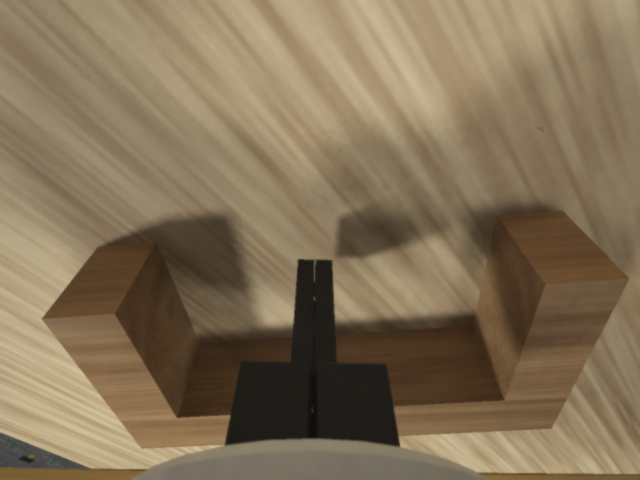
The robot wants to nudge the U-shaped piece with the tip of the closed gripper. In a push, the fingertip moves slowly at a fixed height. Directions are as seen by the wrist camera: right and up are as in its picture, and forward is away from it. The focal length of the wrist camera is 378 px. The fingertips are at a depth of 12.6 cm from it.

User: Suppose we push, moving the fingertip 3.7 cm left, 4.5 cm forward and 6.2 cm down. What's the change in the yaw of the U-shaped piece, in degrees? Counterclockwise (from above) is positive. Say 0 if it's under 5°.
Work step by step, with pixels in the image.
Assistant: The push goes from [314, 276] to [233, 404].
In the image, it goes mostly down.
The center of mass is at [334, 360]. Projected to the push's height, it's at [334, 354].
The push's line passes left of the center of mass.
Pushing down, left of the center of mass, turns it counterclockwise.
Answer: 17
